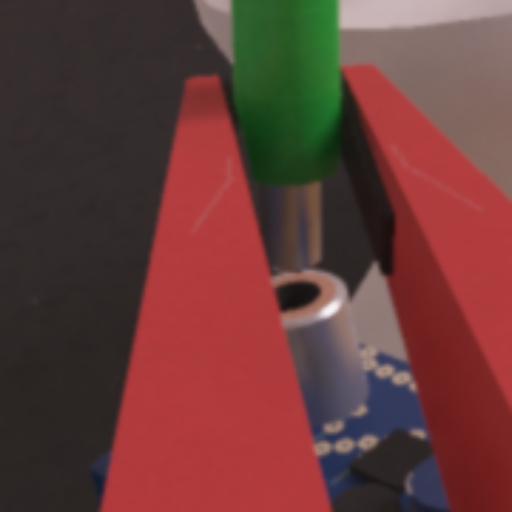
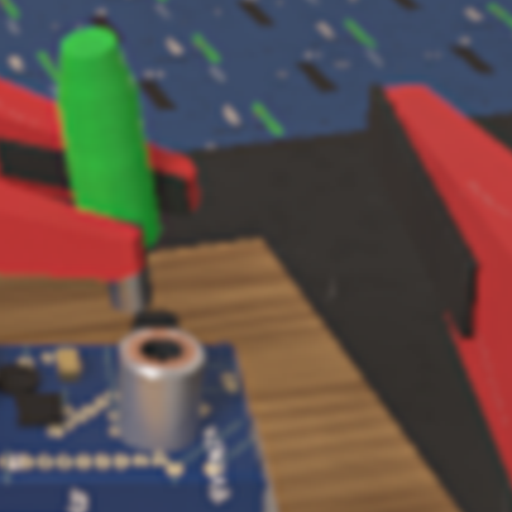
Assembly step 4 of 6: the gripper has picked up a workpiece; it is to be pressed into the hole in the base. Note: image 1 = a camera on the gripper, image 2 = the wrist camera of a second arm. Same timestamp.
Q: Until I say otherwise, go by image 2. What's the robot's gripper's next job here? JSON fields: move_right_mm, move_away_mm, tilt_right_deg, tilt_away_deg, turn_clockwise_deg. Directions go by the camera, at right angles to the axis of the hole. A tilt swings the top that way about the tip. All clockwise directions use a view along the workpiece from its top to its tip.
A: {"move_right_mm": 3.8, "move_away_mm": -1.3, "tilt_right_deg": 9, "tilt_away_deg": 7, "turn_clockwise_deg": 0}
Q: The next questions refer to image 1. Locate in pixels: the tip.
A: (291, 262)
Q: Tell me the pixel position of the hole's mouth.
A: (292, 296)
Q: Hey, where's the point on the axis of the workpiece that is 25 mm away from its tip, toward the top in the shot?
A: (285, 20)
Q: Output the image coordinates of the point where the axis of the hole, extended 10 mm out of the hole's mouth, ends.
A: (270, 208)
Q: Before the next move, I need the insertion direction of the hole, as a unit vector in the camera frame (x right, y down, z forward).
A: [0.26, 0.88, 0.40]
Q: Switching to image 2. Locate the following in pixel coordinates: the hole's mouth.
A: (161, 349)
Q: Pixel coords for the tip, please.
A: (133, 303)
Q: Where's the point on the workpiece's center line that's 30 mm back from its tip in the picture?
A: (98, 101)
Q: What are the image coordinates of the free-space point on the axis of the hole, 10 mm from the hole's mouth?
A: (165, 281)
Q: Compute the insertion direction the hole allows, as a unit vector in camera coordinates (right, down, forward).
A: [0.01, 0.87, 0.49]
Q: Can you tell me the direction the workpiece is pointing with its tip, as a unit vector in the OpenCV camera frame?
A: [0.19, 0.81, 0.56]
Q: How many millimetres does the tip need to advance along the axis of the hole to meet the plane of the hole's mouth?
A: 5.8 mm
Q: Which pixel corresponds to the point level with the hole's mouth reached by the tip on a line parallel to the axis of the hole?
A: (131, 342)
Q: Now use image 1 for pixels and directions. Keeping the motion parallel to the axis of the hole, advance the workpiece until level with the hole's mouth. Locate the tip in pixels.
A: (304, 314)
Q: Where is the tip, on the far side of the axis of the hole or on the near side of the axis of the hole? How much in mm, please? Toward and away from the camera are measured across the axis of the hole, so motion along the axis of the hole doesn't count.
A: Near side, 4.0 mm
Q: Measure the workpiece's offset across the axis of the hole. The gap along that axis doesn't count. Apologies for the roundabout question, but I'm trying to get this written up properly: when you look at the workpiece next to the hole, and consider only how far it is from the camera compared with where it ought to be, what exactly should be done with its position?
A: Move it farther from the camera
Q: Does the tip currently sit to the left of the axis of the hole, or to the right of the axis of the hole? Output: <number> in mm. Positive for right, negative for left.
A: +0.7
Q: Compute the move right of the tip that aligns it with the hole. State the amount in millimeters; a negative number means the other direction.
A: -0.7
